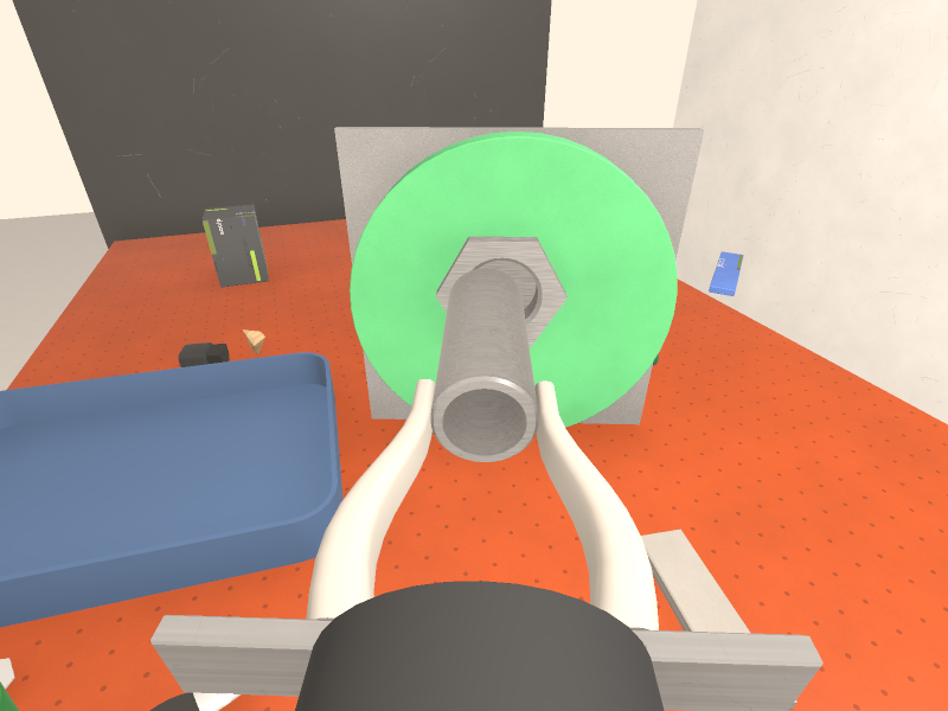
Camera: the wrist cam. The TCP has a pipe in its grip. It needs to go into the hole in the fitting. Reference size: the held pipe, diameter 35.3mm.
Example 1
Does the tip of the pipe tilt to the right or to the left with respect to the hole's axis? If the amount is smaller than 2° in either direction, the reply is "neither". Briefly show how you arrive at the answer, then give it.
Tip at [485, 302]
50 mm back along its center line: [485, 356]
If it were straight, that would be at [484, 356]
The difference has a component of 1.0 px to the right
At about 2.53 px/mm, that's 1.0 / 2.53 = 0.4 mm
Its tail end leans asin(0.4 / 50) = 0° that way
Answer: neither
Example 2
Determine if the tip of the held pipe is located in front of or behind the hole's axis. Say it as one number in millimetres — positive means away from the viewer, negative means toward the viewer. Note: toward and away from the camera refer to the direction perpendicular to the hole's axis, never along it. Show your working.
Tip at [485, 302], hole at [501, 297]
Gap along the axis ≈ 3.2 mm
Pushed straight in, it lands at [485, 300]
Its miss has a component of 2.6 px away from the viewer
Scale that way ≈ 1.9 px/mm
Offset = 2.6 / 1.9 = 1.4 mm
Answer: 1.4
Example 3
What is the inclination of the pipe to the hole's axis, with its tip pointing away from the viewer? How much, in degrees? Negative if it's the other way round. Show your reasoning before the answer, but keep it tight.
Tip at [485, 302]
50 mm back along its center line: [485, 356]
If it were straight, that would be at [484, 356]
The difference has a component of 0.0 px away from the viewer
At about 2.17 px/mm, that's 0.0 / 2.17 = 0.0 mm
Its tail end leans asin(0.0 / 50) = 0° that way
Answer: 0
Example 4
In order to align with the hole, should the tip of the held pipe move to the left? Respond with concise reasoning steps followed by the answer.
Tip at [485, 302], hole at [501, 297]
Gap along the axis ≈ 3.2 mm
Pushed straight in, it lands at [485, 300]
Its miss has a component of 15.6 px to the left
Scale that way ≈ 2.07 px/mm
Offset = 15.6 / 2.07 = 7.5 mm
Answer: no
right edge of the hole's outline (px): [538, 297]
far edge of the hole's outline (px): [501, 330]
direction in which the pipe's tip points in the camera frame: [0.03, -0.53, 0.85]
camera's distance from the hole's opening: 24.9 cm
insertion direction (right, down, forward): [0.04, -0.53, 0.85]
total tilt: 0°
